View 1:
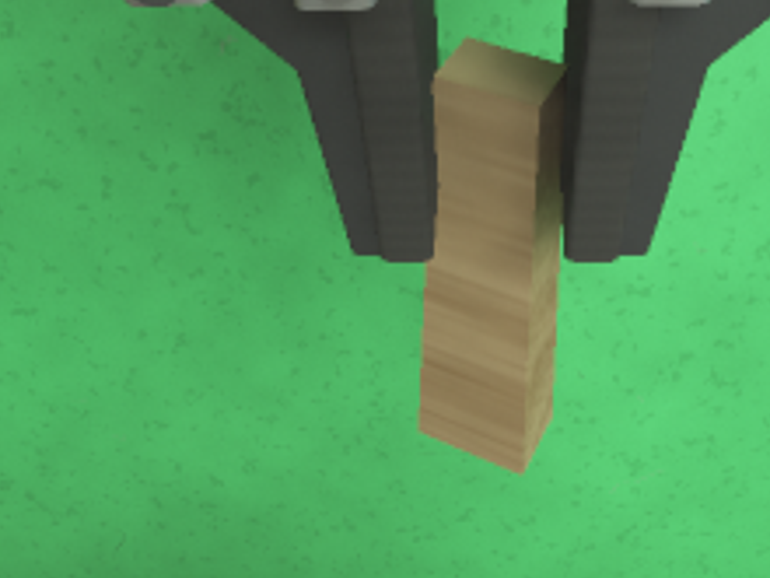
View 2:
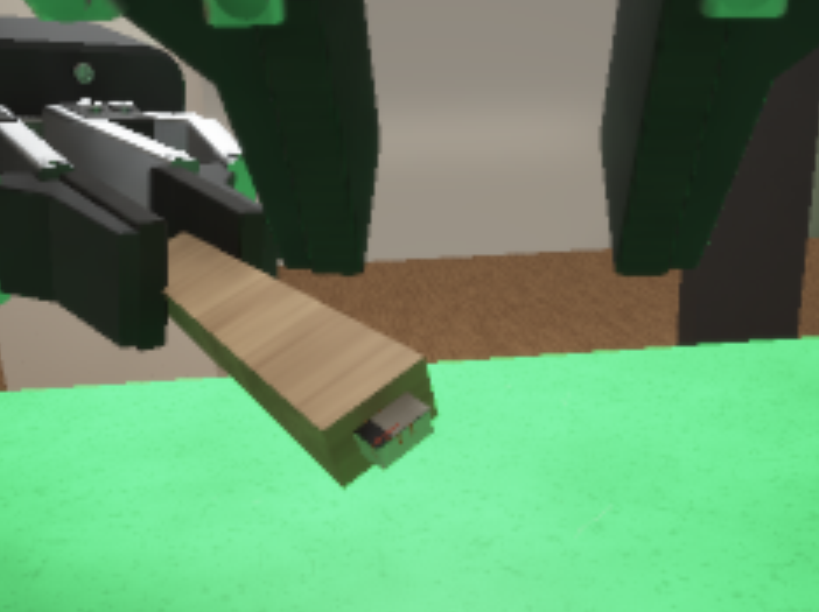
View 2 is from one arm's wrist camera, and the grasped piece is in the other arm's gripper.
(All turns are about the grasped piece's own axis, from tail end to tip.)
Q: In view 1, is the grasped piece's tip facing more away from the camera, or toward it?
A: Away
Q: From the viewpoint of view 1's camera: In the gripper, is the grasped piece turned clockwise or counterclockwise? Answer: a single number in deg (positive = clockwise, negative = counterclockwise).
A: 24.5
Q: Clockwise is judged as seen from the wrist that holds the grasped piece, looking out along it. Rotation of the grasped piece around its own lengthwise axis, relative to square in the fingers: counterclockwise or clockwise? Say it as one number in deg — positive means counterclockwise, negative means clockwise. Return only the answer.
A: -24.5
